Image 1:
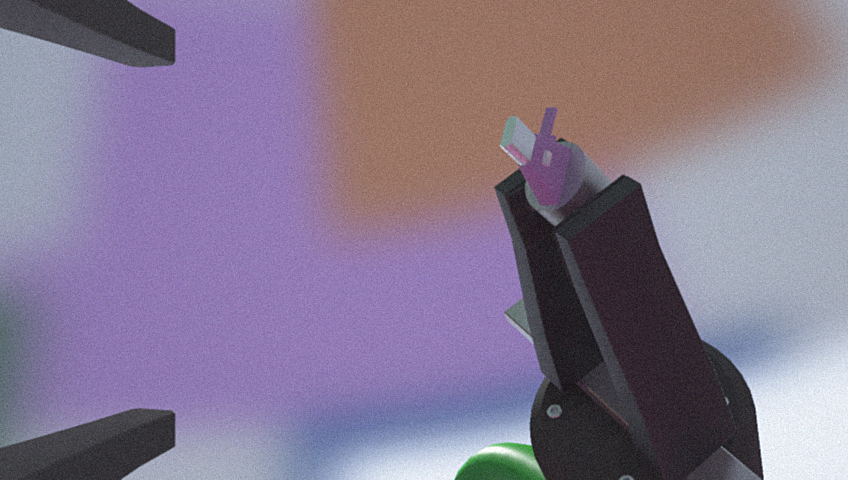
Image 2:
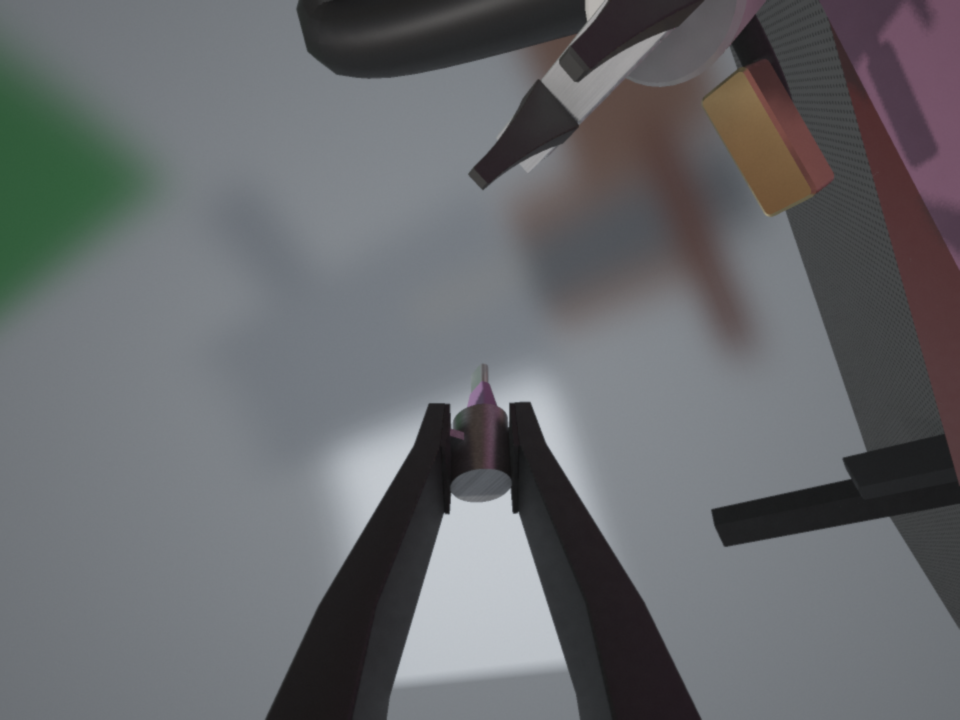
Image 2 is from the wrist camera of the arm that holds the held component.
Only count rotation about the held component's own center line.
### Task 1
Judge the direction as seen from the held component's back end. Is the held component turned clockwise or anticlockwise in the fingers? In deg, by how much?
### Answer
Clockwise, 31 degrees
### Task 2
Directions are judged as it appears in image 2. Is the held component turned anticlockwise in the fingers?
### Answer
No
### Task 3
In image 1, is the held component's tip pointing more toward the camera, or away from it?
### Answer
Toward
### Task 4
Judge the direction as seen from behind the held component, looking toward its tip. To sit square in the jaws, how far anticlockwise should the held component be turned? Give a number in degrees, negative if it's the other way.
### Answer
31
